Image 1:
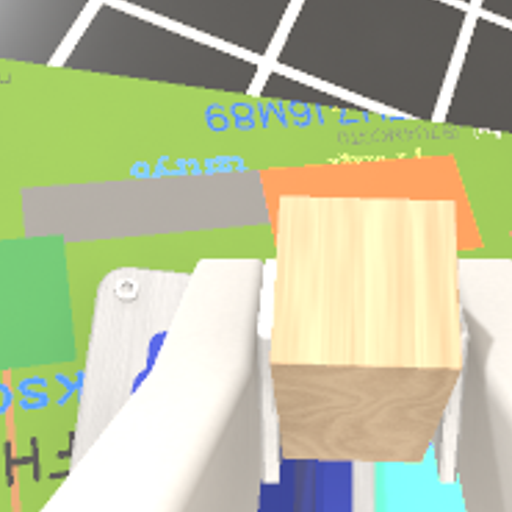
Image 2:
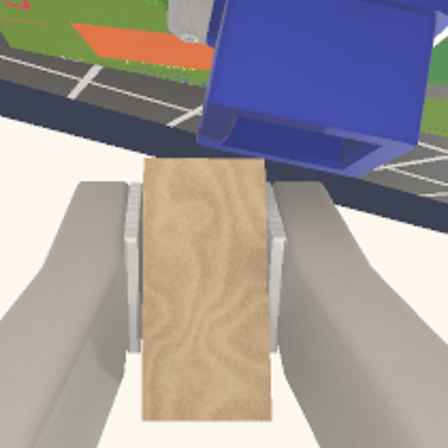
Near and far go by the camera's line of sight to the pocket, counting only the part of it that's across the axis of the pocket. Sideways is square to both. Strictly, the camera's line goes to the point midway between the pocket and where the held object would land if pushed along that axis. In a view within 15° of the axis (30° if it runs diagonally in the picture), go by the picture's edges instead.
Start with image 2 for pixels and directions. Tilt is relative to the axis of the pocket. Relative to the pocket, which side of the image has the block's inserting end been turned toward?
Left
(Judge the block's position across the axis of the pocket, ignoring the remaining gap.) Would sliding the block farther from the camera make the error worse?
Yes
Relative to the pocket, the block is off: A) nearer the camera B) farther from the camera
B
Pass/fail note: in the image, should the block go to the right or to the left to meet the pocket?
To the right
